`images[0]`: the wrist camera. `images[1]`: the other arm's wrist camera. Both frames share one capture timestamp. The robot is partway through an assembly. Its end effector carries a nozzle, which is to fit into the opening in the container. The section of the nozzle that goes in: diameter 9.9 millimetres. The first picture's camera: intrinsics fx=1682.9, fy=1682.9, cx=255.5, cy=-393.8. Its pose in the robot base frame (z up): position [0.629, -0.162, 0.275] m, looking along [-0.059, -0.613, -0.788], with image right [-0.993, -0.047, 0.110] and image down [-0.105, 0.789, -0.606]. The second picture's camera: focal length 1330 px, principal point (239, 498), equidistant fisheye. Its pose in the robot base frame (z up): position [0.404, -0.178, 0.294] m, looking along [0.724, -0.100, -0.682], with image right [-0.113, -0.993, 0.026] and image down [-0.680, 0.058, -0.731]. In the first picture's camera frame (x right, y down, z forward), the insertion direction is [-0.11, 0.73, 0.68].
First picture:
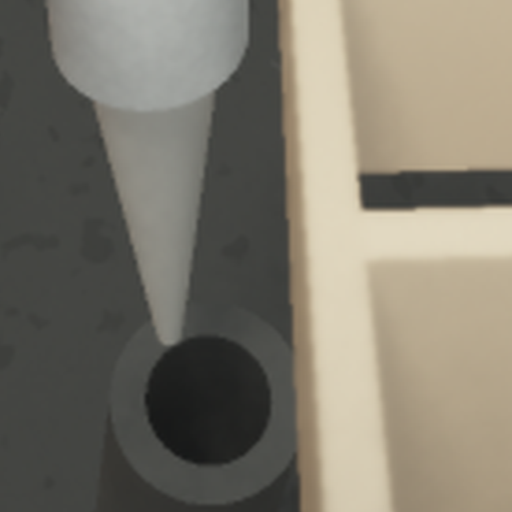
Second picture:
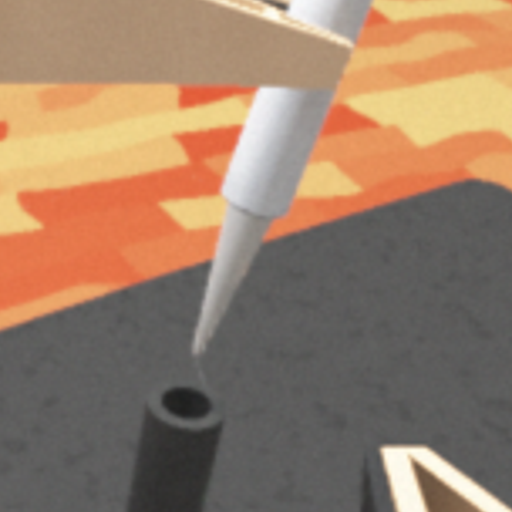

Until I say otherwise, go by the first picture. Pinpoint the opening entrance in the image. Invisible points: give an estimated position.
(208, 398)
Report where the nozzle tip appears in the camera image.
(169, 333)
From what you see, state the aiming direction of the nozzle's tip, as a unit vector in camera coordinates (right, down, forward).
[0.01, 0.84, 0.55]
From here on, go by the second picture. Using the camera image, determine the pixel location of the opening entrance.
(186, 403)
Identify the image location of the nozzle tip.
(197, 352)
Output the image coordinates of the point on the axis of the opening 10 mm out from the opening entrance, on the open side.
(194, 364)
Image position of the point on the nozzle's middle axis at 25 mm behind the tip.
(237, 245)
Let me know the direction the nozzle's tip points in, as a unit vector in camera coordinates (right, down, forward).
[-0.33, 0.79, 0.51]
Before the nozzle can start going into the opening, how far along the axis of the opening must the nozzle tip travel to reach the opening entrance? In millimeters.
10.1 mm
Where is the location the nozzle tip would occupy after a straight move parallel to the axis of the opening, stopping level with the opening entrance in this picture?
(189, 391)
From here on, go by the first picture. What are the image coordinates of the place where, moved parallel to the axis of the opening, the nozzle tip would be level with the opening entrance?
(160, 385)
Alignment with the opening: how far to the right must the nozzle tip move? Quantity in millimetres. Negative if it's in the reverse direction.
4.2
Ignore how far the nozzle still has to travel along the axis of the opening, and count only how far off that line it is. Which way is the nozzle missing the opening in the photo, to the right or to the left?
It's missing it to the left.
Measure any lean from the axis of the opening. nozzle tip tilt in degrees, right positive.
8
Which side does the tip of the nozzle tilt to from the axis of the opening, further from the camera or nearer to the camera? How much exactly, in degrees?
9 deg nearer
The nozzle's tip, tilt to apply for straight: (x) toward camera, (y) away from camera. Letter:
y
